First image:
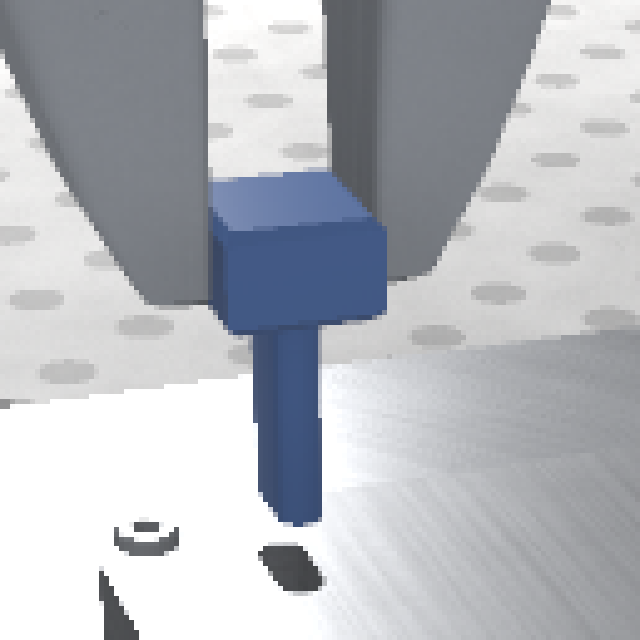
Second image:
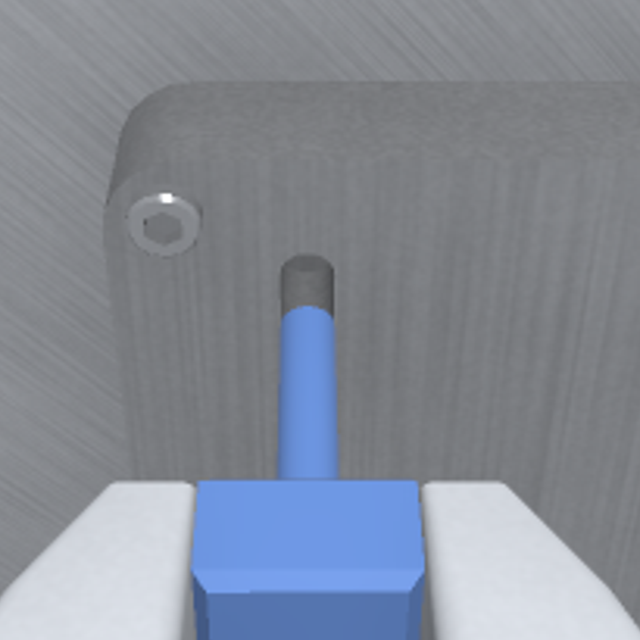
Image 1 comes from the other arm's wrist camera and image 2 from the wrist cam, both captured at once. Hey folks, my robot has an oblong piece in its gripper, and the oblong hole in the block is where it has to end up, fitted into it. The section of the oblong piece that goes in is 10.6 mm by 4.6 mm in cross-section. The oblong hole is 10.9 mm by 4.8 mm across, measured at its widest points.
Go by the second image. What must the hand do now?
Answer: It's lined up and straight, so slide it straight in.
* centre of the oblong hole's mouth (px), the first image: x=291, y=567
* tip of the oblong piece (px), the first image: x=289, y=501
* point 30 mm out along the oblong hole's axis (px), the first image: x=283, y=277
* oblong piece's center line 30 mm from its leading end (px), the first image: x=281, y=201
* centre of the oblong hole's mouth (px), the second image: x=307, y=302
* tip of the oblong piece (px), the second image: x=307, y=355
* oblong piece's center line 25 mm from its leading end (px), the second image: x=307, y=592
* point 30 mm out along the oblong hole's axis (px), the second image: x=307, y=569
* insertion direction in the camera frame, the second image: [0.00, -0.62, 0.78]
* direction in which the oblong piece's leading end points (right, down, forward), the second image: [0.00, -0.62, 0.78]
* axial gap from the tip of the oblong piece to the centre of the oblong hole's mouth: 7.2 mm
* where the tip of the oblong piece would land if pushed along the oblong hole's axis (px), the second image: x=307, y=301
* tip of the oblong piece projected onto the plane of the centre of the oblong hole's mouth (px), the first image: x=291, y=567
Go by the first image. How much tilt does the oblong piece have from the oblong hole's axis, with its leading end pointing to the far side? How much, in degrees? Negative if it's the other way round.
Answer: 0
